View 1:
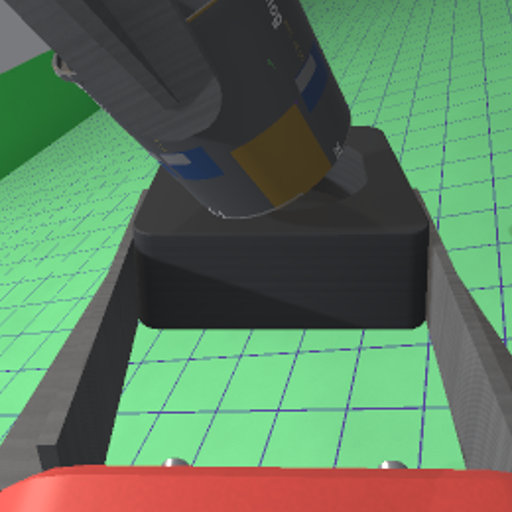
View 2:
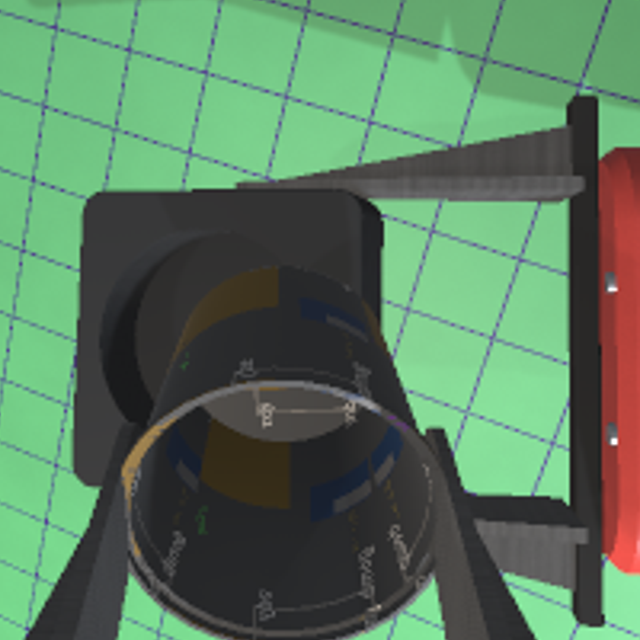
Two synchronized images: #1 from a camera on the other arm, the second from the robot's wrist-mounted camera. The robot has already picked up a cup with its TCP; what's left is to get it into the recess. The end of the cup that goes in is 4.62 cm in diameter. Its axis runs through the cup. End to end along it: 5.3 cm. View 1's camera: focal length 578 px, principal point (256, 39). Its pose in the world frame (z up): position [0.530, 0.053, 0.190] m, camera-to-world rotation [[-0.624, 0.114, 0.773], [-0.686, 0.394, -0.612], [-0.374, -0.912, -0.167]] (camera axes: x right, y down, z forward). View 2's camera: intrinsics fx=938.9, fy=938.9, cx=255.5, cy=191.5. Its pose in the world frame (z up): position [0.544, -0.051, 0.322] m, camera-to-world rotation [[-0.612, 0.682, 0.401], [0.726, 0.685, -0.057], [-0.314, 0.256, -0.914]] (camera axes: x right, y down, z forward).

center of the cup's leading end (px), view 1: (272, 147)
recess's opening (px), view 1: (278, 165)
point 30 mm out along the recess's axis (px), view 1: (276, 74)
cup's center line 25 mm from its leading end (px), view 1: (223, 78)
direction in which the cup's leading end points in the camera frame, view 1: [0.50, 0.76, 0.41]
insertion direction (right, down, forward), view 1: [0.02, 0.98, 0.20]
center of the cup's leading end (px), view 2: (282, 357)
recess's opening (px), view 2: (202, 342)
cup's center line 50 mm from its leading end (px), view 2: (281, 512)
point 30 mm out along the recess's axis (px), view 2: (152, 349)
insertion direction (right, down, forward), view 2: [0.32, 0.10, 0.94]
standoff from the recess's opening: 17.0 mm
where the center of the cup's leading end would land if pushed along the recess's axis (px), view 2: (302, 353)
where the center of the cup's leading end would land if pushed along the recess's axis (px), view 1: (273, 206)

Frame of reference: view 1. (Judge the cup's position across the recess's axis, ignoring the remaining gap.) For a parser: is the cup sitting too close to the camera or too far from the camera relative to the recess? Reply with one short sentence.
It is too close to the camera.

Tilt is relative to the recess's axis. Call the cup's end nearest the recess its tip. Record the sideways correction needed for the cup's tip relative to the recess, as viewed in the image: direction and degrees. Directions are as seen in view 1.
Left, 28°

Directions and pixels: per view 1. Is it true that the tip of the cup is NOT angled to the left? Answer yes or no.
yes

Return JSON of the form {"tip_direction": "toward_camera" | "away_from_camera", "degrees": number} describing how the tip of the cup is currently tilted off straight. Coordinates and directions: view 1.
{"tip_direction": "away_from_camera", "degrees": 17}

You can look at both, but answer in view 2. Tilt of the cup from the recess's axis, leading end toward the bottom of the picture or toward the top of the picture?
up

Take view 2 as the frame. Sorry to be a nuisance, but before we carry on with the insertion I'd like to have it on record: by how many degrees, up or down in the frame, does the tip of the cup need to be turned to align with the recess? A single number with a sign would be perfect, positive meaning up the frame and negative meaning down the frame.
-31°
